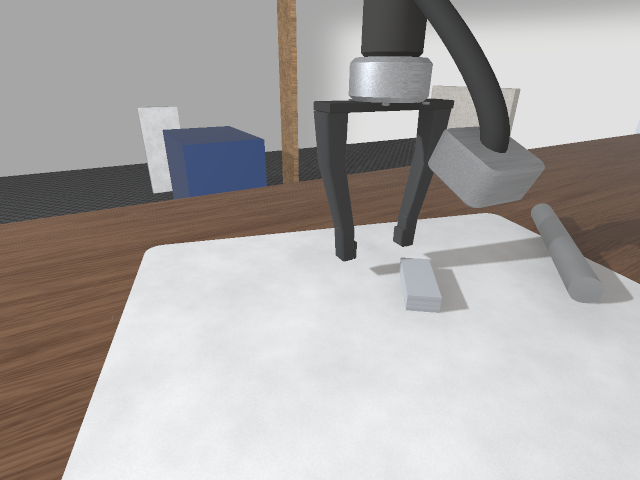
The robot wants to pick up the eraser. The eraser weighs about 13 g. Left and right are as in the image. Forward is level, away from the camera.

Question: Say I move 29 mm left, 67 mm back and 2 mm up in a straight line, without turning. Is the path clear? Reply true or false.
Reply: true
